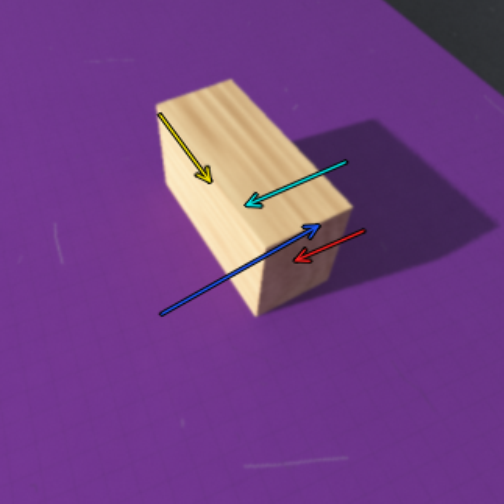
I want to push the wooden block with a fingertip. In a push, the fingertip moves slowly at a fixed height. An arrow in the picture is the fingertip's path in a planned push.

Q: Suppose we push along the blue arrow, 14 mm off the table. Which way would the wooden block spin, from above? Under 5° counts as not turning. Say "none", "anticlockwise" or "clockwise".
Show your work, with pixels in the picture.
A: The push goes from [161, 314] to [317, 226].
In the picture, it goes mostly right.
The center of mass is at [243, 193]. Projected to the push's height, it's at [242, 209].
The push's line passes below the center of mass.
Pushing right, below the center of mass, turns it counterclockwise.
Answer: anticlockwise
